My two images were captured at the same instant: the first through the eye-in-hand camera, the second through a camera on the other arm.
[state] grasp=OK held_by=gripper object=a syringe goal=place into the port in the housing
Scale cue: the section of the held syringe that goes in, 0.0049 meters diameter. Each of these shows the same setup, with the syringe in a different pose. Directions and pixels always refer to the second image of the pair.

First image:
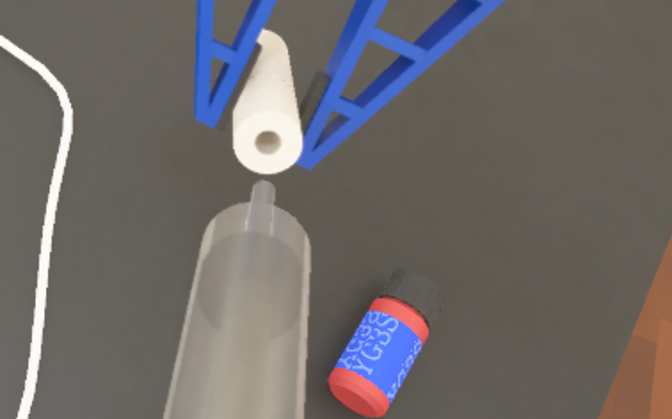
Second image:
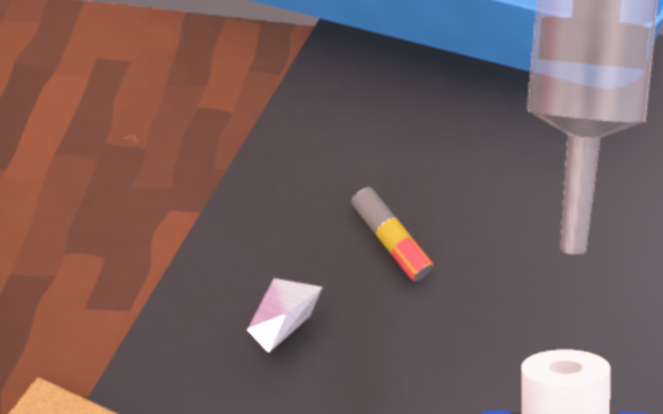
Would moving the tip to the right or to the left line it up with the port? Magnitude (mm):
Left, 0.9 mm
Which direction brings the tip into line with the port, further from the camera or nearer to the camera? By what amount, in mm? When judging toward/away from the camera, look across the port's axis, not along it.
Nearer, 1.6 mm

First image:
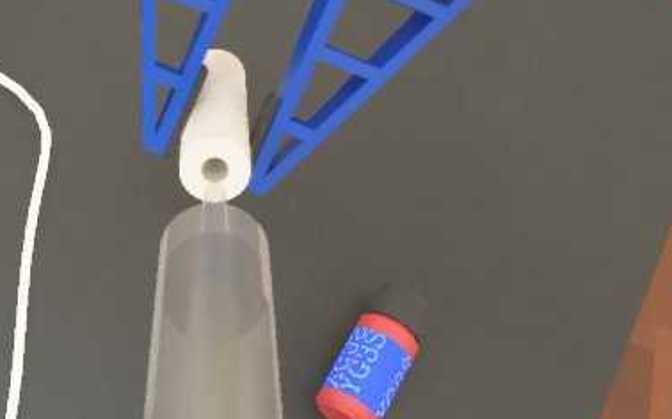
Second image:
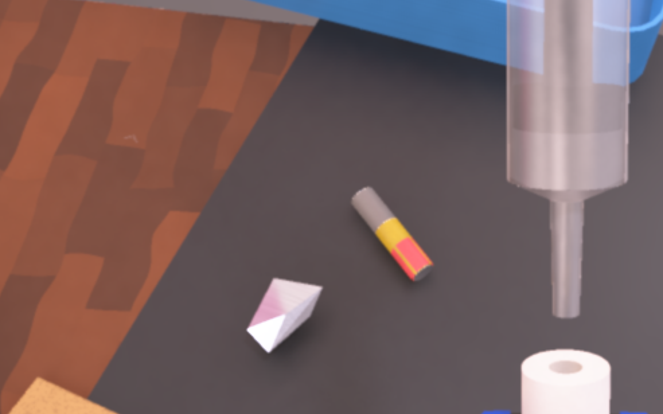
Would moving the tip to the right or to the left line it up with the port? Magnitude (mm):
0.0 mm
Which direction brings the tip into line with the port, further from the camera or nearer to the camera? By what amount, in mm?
0.0 mm

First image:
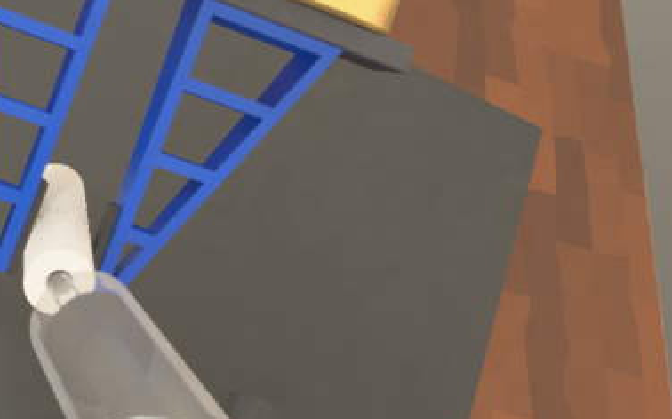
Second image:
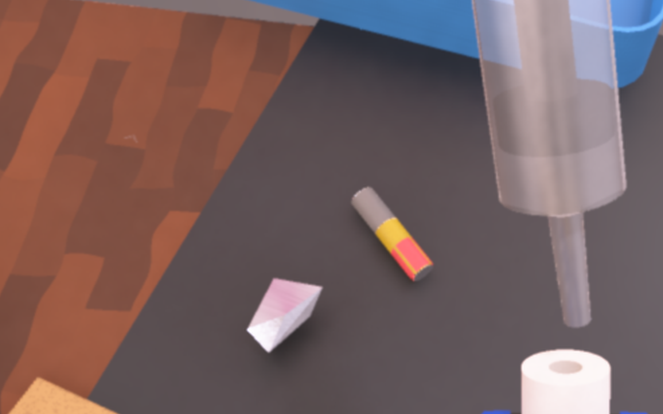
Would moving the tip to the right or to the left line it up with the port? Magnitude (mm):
Left, 1.6 mm
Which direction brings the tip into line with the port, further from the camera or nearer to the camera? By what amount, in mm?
Further, 3.6 mm

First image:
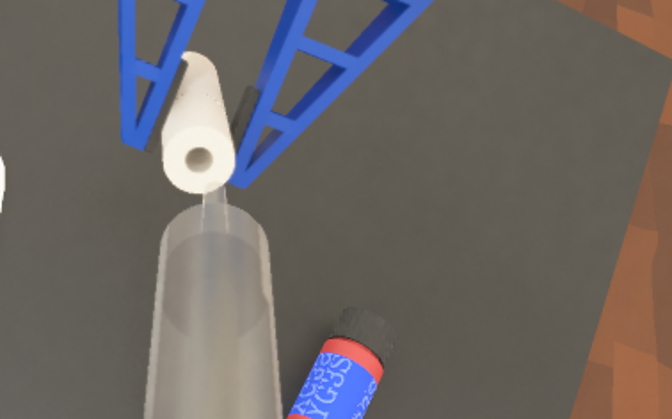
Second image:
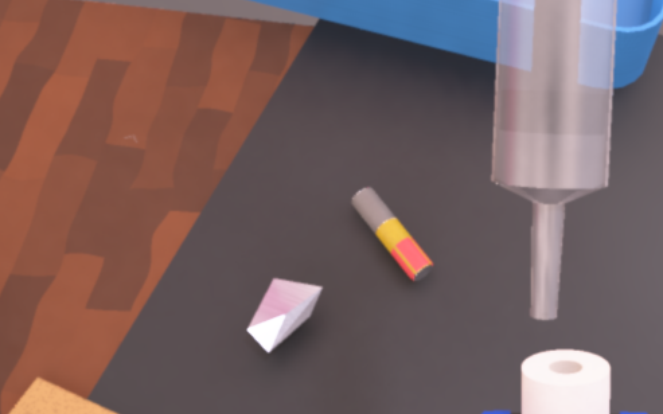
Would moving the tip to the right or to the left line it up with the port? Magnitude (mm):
Right, 3.4 mm
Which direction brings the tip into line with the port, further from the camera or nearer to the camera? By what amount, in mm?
Nearer, 1.9 mm
